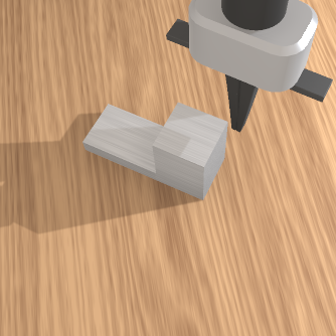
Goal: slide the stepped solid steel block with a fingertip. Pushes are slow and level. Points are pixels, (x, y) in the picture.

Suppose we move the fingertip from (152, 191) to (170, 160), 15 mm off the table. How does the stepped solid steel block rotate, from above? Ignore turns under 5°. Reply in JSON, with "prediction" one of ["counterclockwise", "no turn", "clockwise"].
{"prediction": "no turn"}
